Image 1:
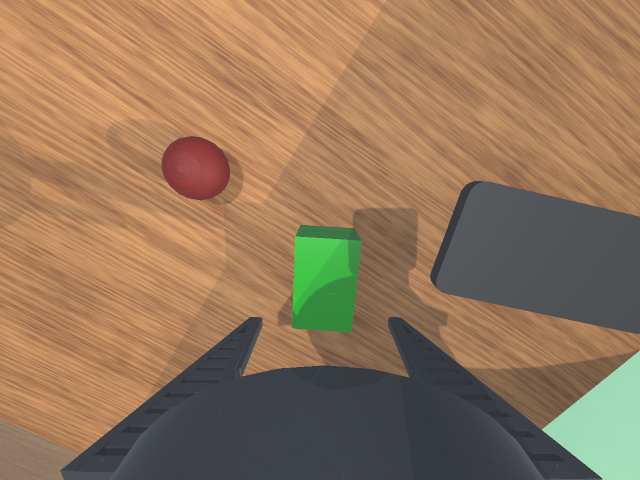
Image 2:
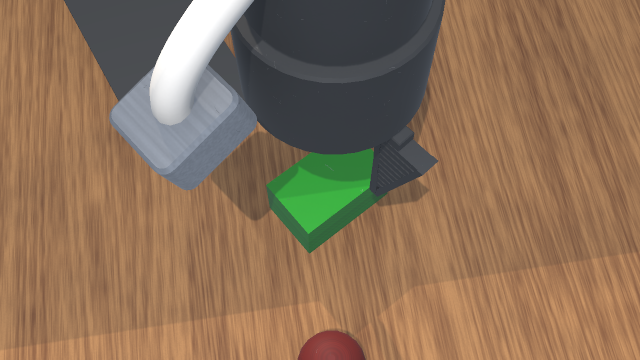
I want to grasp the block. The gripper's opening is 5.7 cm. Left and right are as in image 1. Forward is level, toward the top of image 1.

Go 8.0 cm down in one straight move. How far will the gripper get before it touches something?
About 6.2 cm
